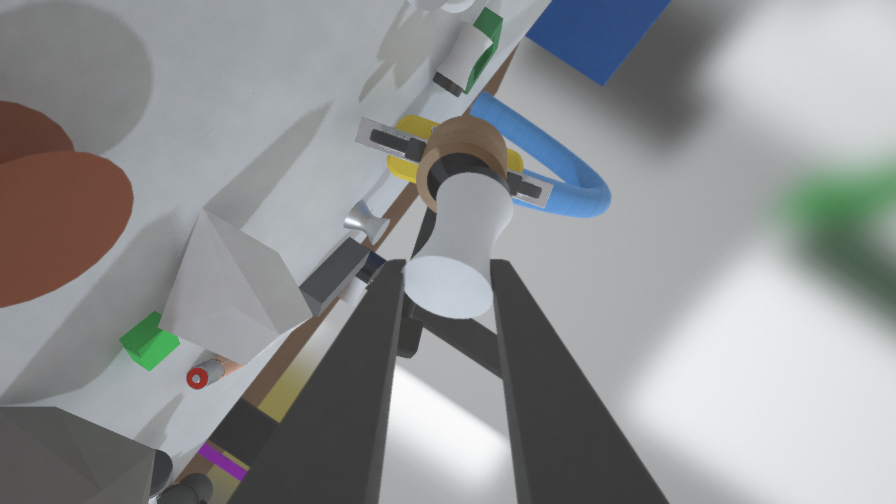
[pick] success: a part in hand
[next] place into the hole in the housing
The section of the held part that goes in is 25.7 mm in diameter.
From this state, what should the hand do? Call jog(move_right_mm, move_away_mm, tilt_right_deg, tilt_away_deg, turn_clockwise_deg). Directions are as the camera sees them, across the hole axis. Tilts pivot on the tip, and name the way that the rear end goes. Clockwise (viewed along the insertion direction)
jog(-7.4, -1.2, 7, -7, 0)
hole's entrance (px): (460, 184)
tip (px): (478, 192)
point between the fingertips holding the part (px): (447, 263)
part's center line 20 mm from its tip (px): (466, 227)
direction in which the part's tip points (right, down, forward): [0.26, -0.70, 0.66]
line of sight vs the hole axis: 31°
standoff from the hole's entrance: 2 mm
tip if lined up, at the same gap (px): (460, 187)
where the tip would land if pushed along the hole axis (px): (479, 189)
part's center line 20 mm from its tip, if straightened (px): (474, 223)
